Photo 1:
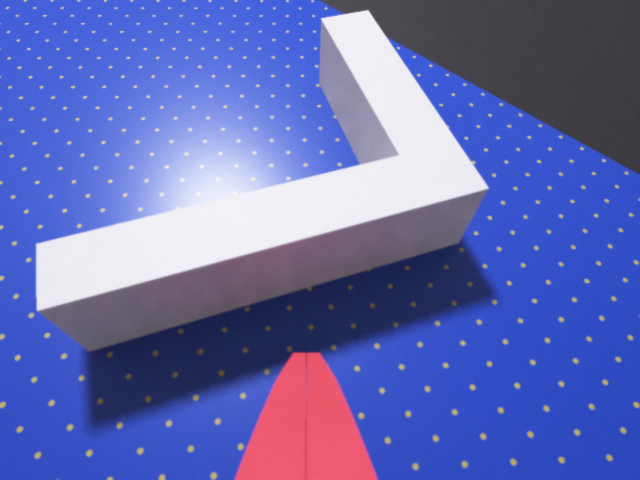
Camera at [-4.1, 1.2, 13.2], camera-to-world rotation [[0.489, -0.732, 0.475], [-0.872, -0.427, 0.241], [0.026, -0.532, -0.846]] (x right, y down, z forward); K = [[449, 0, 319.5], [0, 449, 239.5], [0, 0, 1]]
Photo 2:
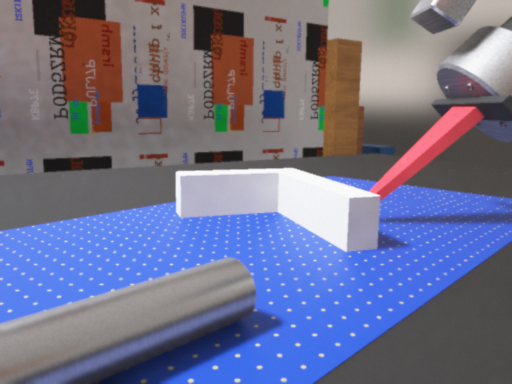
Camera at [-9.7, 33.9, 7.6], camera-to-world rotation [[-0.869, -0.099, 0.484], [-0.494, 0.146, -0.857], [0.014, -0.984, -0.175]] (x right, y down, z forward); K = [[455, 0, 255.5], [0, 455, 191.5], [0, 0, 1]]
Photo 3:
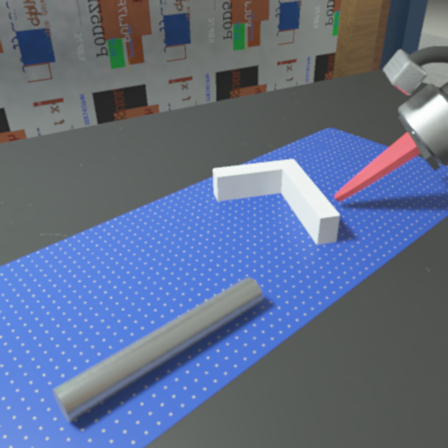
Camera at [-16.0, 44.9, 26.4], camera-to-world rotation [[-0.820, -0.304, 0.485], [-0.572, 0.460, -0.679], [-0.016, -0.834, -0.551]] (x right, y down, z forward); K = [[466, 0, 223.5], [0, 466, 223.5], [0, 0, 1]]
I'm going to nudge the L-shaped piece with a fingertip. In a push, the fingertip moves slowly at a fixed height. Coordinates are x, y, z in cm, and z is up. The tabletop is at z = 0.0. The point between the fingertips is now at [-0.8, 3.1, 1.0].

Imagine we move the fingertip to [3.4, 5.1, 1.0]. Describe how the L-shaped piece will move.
It slides along with almost no turn.

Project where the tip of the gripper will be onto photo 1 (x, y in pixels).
[318, 220]

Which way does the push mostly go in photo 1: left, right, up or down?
up

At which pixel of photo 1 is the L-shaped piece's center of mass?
[320, 185]

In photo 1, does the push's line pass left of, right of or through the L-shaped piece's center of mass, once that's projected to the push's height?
Through it
